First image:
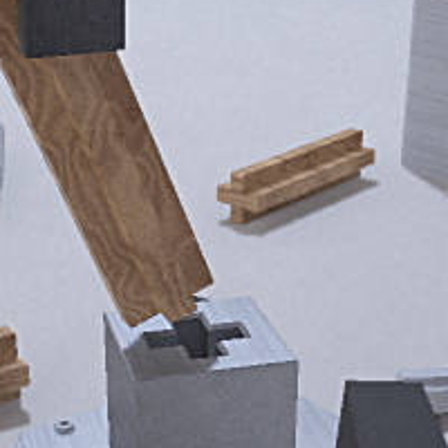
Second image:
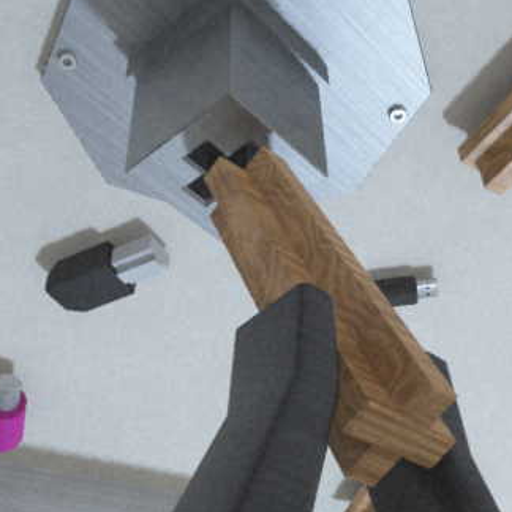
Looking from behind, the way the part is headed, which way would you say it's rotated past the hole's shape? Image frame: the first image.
Counterclockwise.
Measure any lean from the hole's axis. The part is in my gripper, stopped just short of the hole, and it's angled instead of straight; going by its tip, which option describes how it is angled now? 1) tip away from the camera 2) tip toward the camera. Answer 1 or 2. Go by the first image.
1
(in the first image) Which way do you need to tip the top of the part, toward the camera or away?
away
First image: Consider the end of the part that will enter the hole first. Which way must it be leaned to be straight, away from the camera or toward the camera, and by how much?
Toward the camera, 4.7°
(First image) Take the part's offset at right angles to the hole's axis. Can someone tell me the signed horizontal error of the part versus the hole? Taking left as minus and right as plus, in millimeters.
-5.7 mm
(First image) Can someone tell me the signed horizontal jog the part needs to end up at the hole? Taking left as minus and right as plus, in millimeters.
+5.7 mm
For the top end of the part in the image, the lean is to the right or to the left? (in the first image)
left
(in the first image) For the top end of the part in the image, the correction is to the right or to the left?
right
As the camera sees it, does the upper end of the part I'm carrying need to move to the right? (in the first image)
Yes
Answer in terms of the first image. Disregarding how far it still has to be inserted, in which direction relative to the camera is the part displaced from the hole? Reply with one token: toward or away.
toward
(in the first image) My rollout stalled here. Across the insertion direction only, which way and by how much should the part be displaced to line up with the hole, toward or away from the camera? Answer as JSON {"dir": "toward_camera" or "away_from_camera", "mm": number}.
{"dir": "away_from_camera", "mm": 1.8}
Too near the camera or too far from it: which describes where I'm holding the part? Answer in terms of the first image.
Too near the camera.
